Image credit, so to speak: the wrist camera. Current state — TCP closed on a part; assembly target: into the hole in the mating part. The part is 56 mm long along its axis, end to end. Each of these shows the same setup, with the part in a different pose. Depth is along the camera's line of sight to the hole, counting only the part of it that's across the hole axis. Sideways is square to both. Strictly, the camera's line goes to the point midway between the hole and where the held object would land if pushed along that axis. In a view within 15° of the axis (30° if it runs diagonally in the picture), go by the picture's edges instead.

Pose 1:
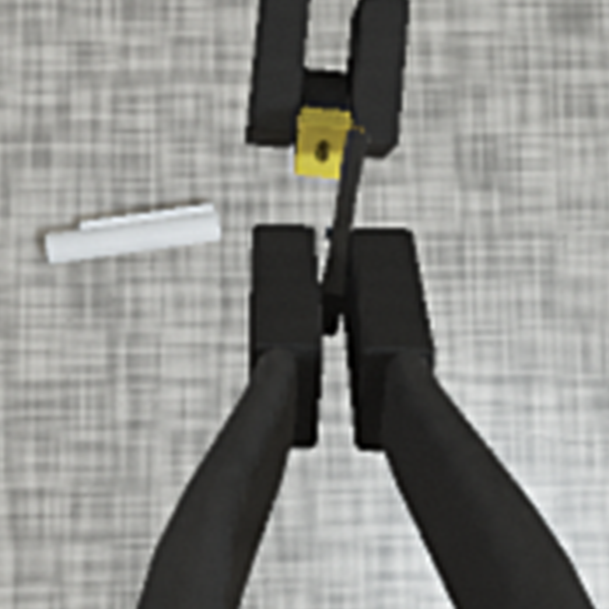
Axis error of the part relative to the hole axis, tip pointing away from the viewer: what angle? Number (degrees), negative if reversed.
2
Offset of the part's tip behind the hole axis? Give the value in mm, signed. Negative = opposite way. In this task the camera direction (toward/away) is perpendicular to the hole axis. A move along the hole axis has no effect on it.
-3.7
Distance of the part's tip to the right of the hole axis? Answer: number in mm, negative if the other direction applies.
6.5
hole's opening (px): (322, 151)
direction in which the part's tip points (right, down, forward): [0.18, -0.46, 0.87]

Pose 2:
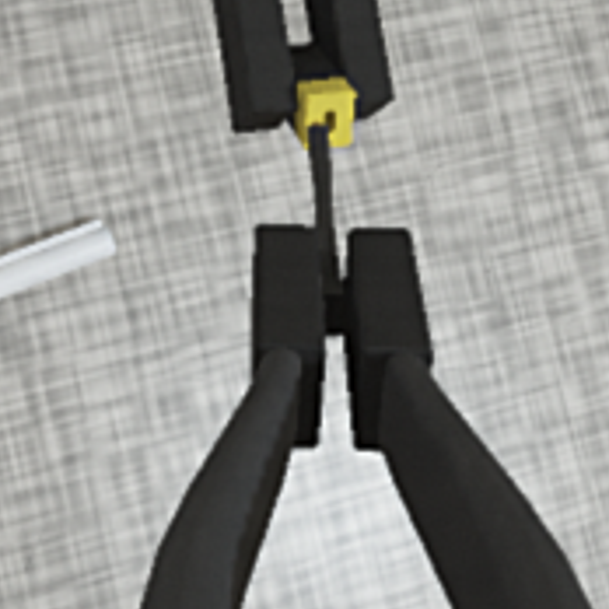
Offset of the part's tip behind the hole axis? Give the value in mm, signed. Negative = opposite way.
-2.4
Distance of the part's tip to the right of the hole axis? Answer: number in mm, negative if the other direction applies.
-2.8
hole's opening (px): (329, 121)
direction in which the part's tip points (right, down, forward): [0.04, -0.48, 0.87]

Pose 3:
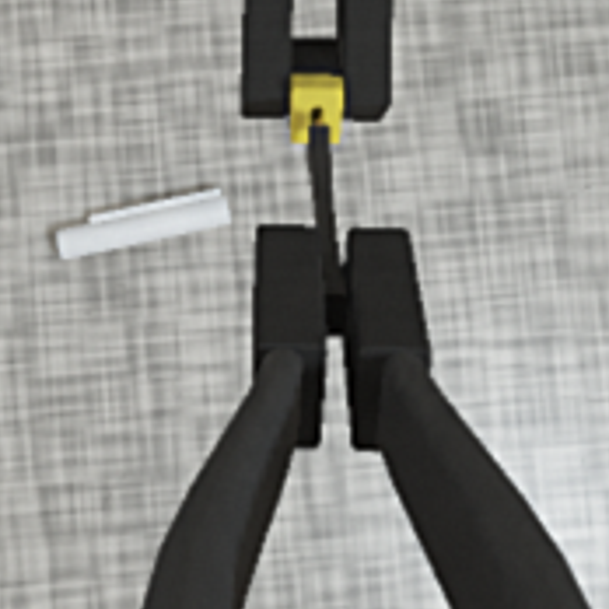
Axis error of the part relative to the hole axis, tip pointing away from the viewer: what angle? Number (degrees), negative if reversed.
0
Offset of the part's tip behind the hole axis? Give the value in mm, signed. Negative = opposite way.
0.0
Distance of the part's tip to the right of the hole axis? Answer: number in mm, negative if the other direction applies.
0.0
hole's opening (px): (316, 117)
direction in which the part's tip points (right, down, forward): [0.04, -0.48, 0.87]

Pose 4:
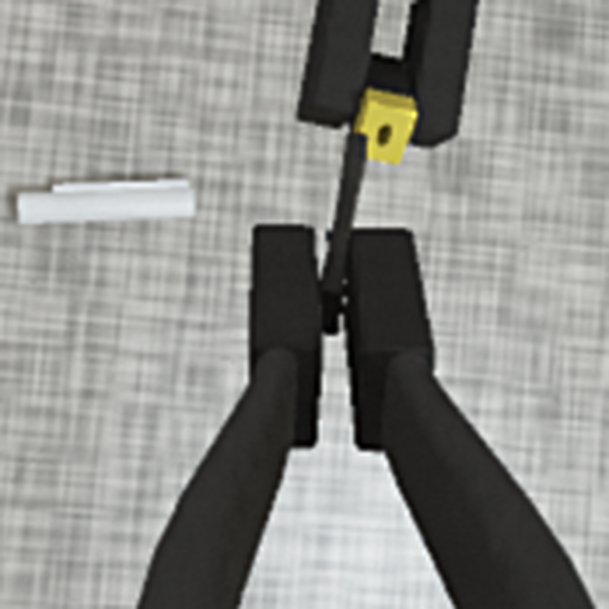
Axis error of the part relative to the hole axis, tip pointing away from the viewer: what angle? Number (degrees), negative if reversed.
4
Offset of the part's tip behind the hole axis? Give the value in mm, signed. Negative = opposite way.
-1.5
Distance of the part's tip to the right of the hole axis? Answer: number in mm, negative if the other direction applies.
-4.9
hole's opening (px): (384, 135)
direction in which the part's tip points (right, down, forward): [0.19, -0.44, 0.88]

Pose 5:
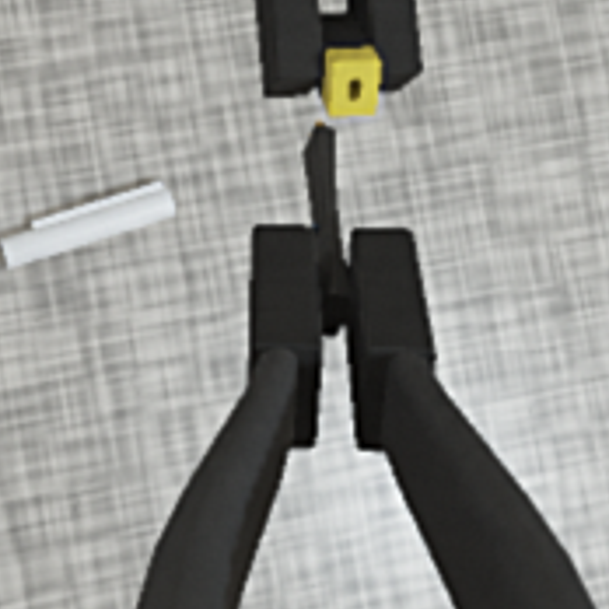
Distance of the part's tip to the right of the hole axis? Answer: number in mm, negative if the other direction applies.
-9.5
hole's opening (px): (354, 89)
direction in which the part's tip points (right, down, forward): [0.04, -0.48, 0.87]
